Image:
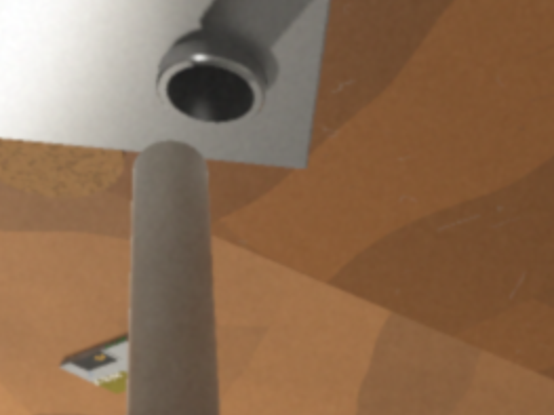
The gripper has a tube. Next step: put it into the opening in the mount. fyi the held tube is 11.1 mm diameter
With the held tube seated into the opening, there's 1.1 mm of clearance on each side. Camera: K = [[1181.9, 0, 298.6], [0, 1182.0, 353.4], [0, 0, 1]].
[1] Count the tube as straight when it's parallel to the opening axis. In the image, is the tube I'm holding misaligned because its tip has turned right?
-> No
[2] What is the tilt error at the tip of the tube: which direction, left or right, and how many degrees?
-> Left, 5°
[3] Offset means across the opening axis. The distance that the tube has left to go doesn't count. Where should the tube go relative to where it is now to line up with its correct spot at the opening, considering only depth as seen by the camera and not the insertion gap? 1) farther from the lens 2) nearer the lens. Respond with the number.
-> 2
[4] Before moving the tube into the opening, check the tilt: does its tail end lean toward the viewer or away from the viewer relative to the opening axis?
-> toward
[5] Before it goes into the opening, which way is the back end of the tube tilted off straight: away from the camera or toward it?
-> The back end is tilted 21° toward the camera.
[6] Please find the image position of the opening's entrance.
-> (210, 94)
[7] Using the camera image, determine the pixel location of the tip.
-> (170, 172)
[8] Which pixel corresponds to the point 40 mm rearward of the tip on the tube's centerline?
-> (172, 355)
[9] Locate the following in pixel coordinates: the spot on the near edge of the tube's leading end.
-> (173, 140)
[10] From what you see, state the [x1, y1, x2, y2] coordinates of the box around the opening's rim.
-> [166, 64, 254, 122]
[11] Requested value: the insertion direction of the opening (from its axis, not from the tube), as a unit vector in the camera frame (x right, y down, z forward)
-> [0.07, -0.89, 0.45]
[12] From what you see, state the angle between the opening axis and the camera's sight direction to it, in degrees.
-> 51 deg
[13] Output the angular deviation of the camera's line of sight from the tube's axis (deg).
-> 34 deg
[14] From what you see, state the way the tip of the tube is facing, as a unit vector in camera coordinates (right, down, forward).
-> [-0.09, -0.68, 0.73]
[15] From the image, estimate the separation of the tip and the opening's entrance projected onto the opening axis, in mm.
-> 11 mm
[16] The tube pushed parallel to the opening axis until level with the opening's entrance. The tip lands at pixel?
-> (179, 110)
